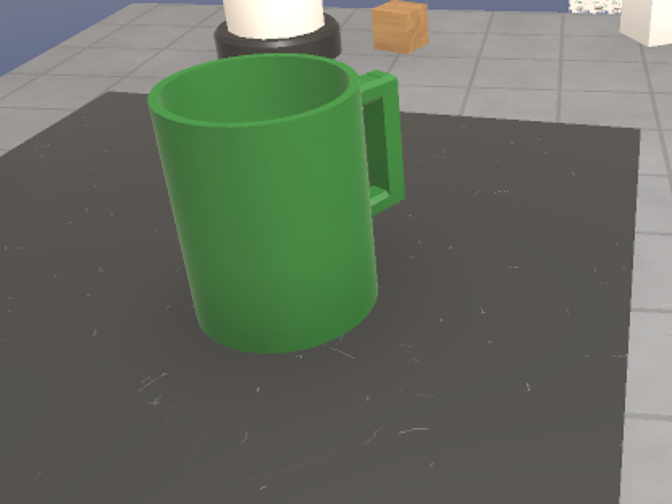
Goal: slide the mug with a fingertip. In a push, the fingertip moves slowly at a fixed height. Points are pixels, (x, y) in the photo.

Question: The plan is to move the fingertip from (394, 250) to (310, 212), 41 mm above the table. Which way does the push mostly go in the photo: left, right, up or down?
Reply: left

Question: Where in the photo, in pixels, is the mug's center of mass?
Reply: (289, 206)

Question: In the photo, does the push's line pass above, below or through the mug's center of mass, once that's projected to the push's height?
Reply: Through it

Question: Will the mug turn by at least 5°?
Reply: No
